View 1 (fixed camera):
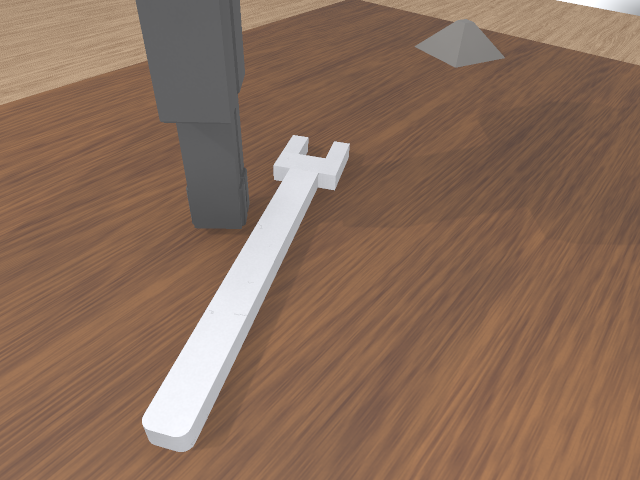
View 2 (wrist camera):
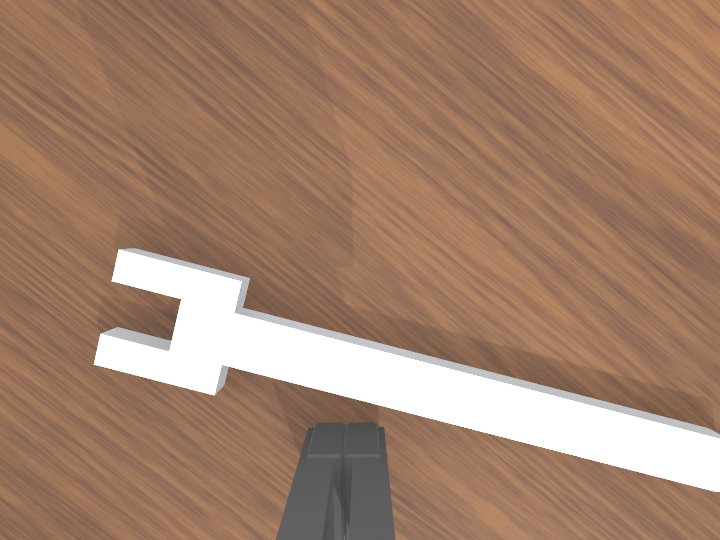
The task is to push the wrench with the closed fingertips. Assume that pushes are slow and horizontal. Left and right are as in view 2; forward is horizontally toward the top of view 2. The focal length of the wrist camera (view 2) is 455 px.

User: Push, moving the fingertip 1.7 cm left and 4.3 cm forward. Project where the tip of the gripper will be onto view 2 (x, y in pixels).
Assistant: (283, 305)

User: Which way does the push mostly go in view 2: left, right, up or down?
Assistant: up

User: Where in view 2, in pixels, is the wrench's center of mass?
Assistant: (392, 376)

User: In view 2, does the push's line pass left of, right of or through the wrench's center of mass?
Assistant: Left of it

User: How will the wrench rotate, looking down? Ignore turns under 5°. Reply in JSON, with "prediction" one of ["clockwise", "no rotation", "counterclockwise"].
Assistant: {"prediction": "clockwise"}
